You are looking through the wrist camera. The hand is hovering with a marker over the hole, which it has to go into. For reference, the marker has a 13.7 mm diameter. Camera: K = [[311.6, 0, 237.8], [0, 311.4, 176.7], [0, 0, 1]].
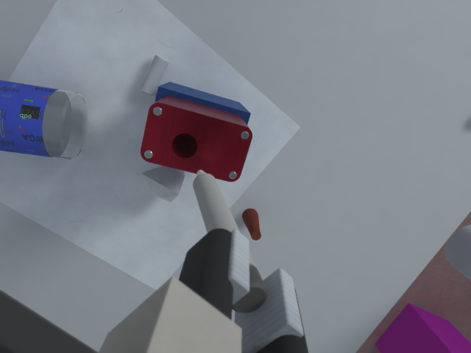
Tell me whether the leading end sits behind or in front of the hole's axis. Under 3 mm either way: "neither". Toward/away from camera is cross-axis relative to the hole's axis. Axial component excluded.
behind
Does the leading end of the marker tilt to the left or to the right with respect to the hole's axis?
left
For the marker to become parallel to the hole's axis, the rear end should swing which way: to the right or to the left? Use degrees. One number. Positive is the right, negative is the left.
-11
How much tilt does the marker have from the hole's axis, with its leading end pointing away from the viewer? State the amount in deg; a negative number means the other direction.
-5
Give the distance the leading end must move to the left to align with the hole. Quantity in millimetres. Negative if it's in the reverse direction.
11
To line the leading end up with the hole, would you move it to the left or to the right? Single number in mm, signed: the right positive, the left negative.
-11
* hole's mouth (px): (184, 146)
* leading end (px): (198, 169)
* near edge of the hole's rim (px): (186, 133)
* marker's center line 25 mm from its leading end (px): (205, 187)
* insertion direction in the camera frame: [-0.10, -0.33, 0.94]
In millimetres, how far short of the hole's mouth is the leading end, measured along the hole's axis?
Can't tell exactly from nearly end-on: probably 0 to 14 mm. A look from the side would settle it.
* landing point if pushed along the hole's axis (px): (199, 165)
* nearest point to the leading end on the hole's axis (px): (183, 149)
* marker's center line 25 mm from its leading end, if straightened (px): (198, 183)
